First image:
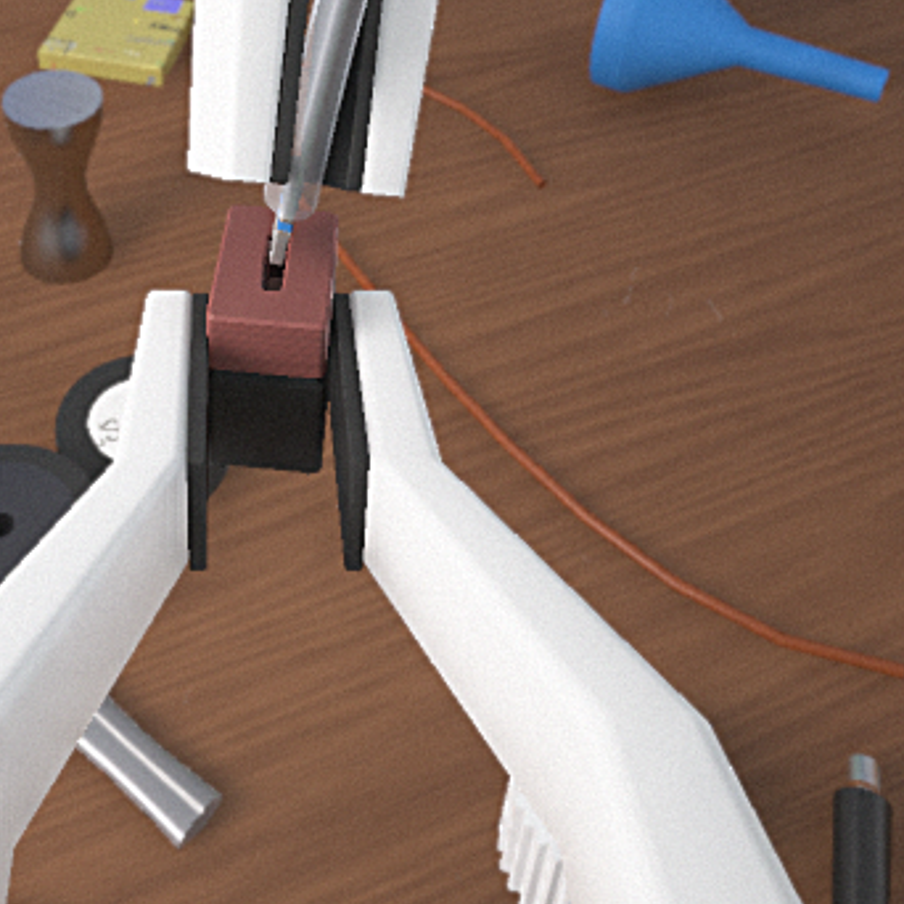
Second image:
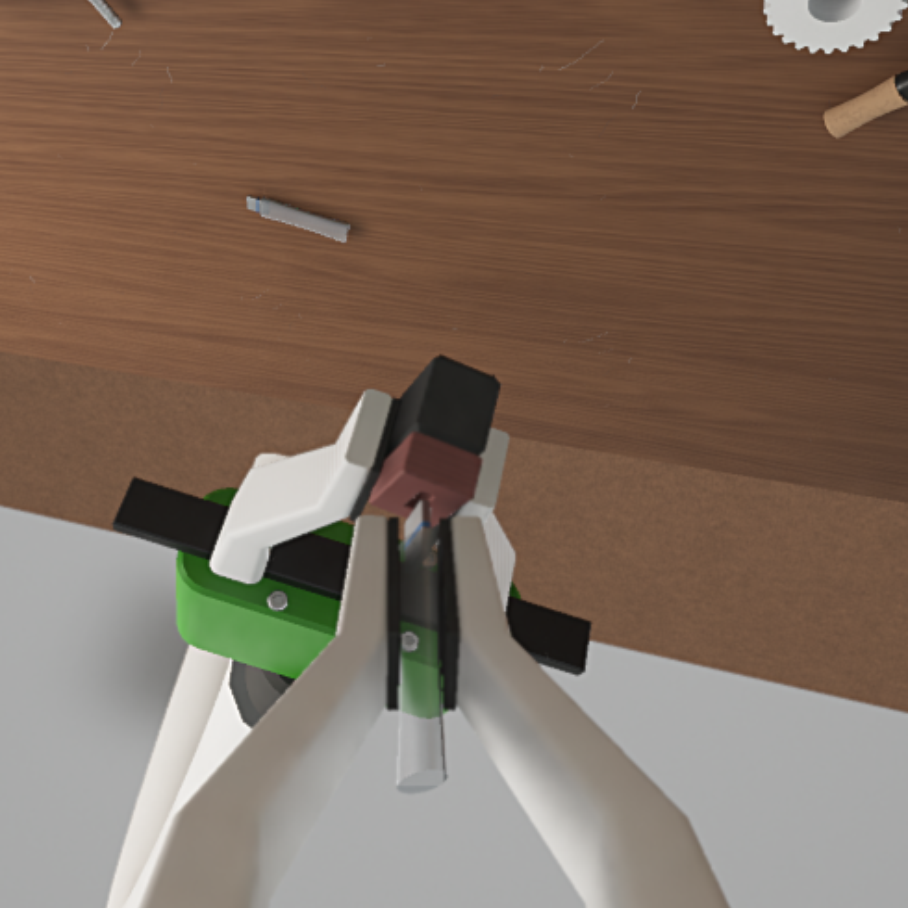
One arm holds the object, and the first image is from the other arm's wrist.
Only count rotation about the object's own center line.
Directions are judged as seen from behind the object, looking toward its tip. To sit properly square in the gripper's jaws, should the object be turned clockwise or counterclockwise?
counterclockwise

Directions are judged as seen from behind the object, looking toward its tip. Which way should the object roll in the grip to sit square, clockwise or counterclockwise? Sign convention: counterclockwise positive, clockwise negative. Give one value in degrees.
18

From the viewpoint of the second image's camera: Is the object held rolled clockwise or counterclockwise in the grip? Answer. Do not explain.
clockwise

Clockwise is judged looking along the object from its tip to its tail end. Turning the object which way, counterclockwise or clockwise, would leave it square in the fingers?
clockwise
